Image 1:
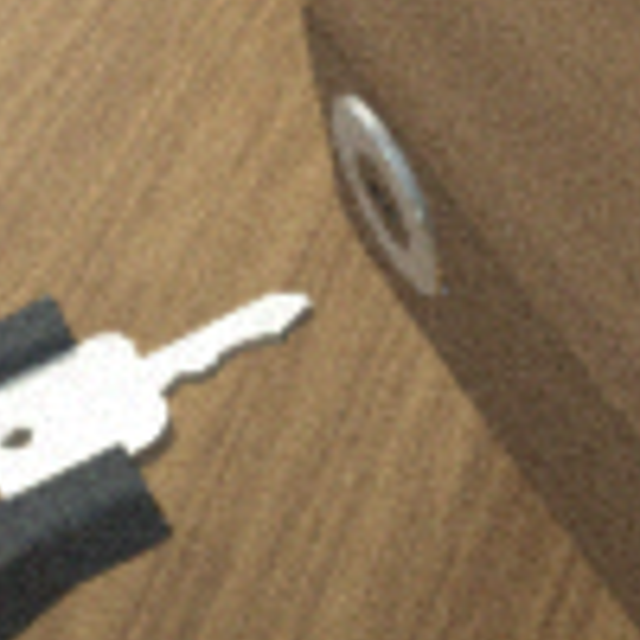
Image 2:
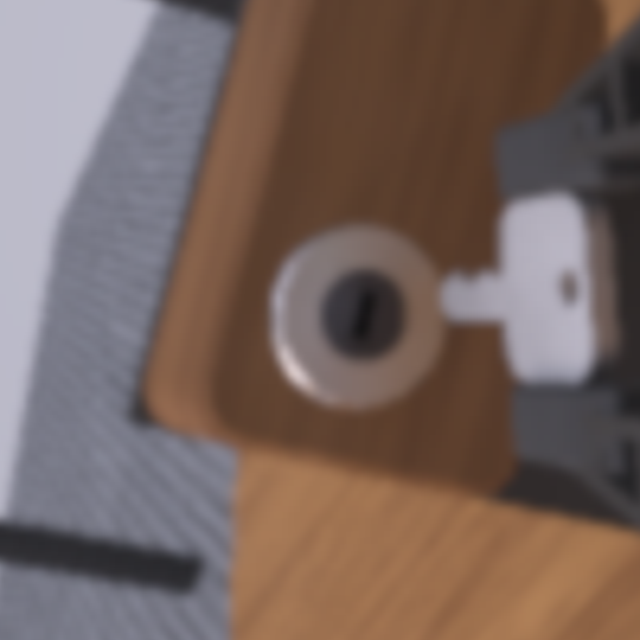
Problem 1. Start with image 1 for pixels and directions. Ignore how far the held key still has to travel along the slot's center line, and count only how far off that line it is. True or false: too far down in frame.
True
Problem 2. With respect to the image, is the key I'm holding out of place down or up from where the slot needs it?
down
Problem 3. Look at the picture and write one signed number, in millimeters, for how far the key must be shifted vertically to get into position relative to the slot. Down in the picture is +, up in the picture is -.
-6.3 mm
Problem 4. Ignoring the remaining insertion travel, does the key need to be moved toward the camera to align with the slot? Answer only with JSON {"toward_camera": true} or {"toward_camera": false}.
{"toward_camera": true}
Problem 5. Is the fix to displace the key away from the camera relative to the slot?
No
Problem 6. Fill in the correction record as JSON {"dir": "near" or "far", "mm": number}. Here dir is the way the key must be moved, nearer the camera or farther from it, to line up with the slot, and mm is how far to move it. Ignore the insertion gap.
{"dir": "near", "mm": 2.8}
